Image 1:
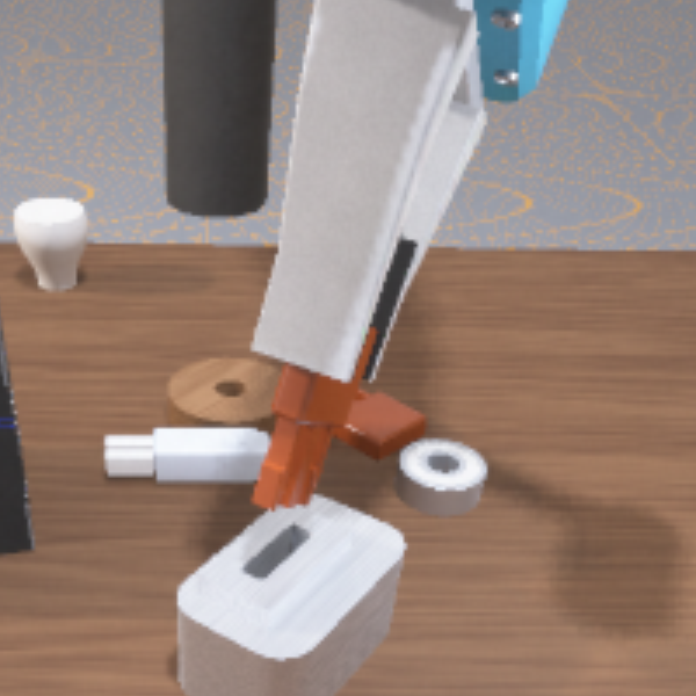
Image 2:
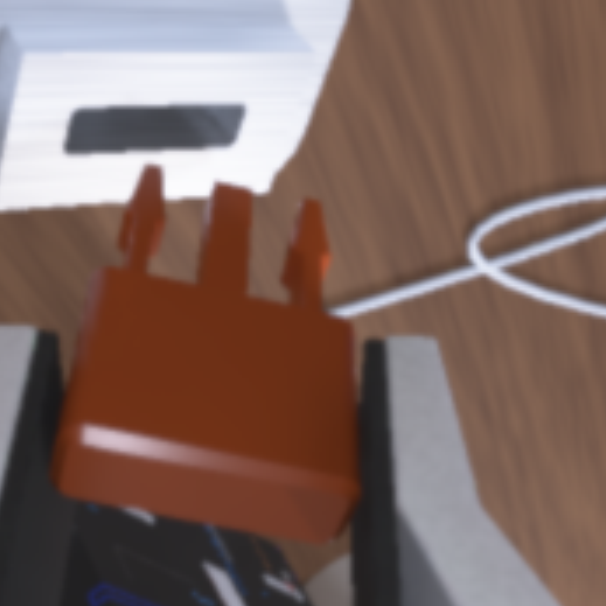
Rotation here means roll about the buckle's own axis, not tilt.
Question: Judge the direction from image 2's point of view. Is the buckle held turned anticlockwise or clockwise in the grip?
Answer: Clockwise
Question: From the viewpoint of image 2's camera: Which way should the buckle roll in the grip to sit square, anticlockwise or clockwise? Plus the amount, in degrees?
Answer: Anticlockwise, 14°
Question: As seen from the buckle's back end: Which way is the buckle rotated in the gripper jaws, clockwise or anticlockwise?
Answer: Clockwise
